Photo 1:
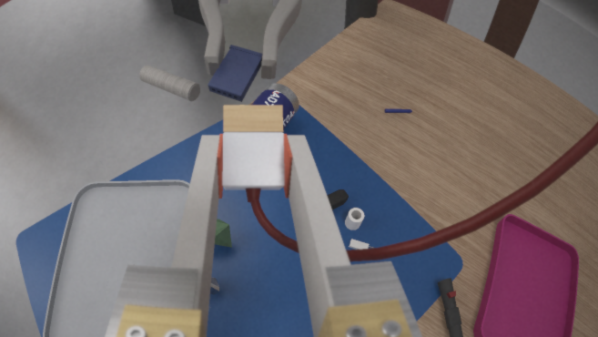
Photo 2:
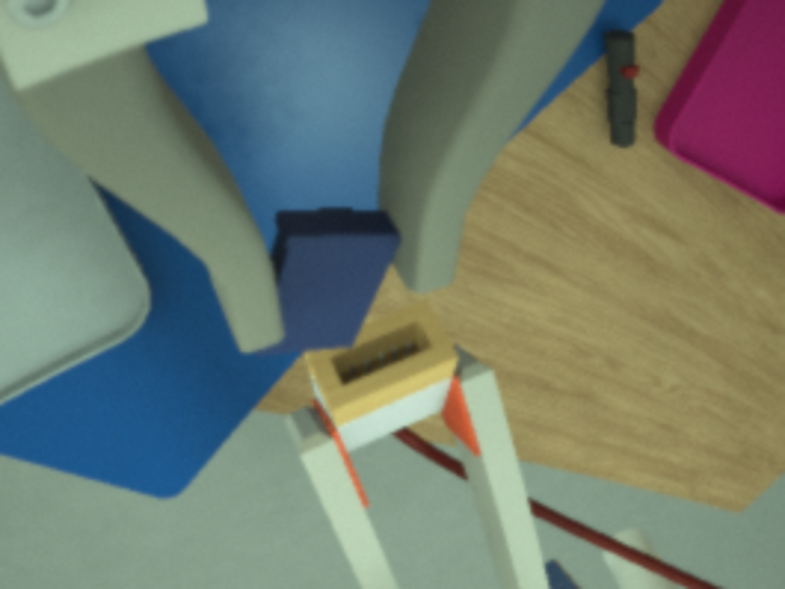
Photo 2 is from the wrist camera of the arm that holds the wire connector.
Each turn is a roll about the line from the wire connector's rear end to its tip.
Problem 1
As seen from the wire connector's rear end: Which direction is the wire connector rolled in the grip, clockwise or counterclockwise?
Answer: clockwise
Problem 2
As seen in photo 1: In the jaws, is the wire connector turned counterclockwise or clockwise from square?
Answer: counterclockwise
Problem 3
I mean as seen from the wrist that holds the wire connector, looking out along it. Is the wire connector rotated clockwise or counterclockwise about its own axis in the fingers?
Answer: clockwise
